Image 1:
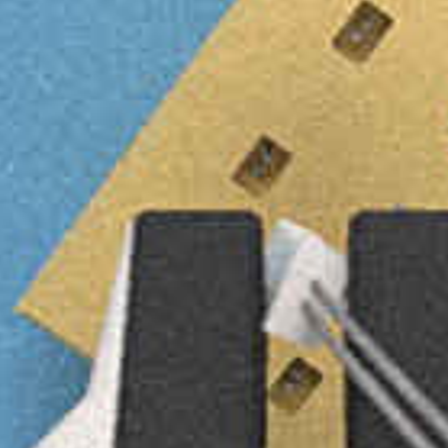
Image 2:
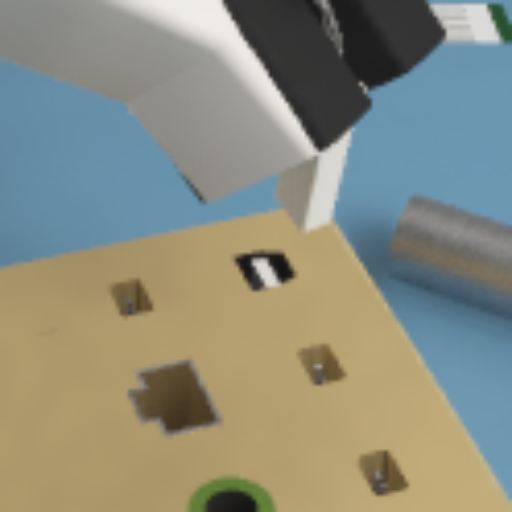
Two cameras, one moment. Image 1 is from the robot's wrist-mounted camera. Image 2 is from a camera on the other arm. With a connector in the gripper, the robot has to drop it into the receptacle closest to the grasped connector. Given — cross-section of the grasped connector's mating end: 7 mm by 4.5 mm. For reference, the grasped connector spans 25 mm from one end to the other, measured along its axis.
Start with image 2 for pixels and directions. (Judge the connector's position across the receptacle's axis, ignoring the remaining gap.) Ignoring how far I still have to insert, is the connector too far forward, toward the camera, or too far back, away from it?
It's too far forward.
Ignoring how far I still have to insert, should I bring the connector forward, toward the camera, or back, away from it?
I should bring it back.
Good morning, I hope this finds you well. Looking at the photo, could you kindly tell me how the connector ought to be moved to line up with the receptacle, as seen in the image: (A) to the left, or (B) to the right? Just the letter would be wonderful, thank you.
B
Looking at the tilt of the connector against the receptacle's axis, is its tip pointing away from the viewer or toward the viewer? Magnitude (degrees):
away, 10°
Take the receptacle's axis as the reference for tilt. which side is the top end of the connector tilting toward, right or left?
right
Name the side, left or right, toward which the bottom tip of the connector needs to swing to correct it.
right
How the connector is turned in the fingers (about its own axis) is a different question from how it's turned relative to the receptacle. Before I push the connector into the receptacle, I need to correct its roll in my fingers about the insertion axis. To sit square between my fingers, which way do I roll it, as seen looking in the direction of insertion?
Counterclockwise
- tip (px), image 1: (285, 256)
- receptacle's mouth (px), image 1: (261, 167)
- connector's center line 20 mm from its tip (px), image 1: (304, 286)
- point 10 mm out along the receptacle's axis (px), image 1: (258, 186)
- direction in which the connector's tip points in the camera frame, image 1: [-0.10, -0.01, 0.99]
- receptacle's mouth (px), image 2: (320, 364)
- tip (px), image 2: (302, 210)
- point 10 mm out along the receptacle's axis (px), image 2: (325, 311)
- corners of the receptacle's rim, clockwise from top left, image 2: (294, 350), (327, 343), (347, 378), (314, 385)
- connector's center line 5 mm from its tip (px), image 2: (307, 184)
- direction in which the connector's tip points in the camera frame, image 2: [0.00, 0.57, 0.82]
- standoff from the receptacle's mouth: 29.0 mm
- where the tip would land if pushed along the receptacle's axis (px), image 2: (290, 371)
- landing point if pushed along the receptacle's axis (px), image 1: (291, 187)
